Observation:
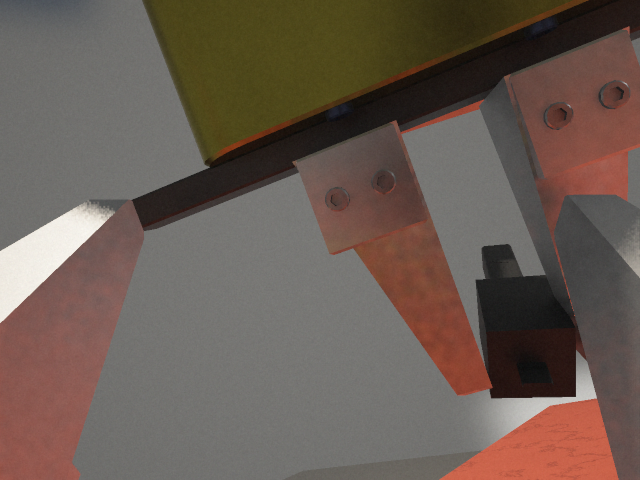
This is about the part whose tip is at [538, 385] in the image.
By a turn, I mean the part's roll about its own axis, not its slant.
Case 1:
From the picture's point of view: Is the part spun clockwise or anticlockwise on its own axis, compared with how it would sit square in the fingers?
Clockwise
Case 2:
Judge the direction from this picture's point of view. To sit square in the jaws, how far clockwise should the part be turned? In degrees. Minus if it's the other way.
-13
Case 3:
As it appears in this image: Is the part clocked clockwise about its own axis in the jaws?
Yes
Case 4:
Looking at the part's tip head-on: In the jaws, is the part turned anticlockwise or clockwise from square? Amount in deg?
13° clockwise
